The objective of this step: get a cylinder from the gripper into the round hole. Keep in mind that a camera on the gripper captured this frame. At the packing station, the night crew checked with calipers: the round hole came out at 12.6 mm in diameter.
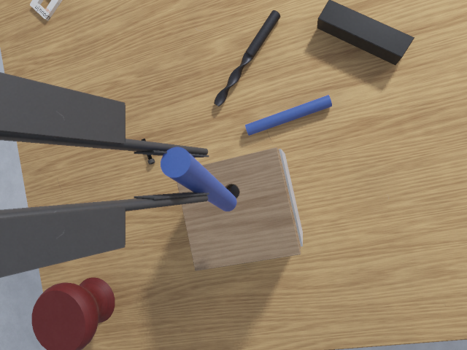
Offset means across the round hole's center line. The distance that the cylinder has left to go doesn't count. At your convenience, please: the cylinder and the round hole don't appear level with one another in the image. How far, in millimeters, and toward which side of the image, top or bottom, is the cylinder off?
Toward the bottom, 4.7 mm

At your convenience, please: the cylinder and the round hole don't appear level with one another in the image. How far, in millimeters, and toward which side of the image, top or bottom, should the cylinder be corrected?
Toward the top, 4.7 mm

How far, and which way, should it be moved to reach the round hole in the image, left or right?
6.2 mm left

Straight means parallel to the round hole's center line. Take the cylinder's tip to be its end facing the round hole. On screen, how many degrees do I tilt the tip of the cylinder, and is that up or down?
15°, up

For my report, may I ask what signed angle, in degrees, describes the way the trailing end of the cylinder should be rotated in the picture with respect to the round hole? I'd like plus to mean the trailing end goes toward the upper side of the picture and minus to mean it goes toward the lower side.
-15°

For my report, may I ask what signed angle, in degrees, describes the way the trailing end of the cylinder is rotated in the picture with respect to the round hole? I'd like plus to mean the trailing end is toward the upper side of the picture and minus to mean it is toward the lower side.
+15°
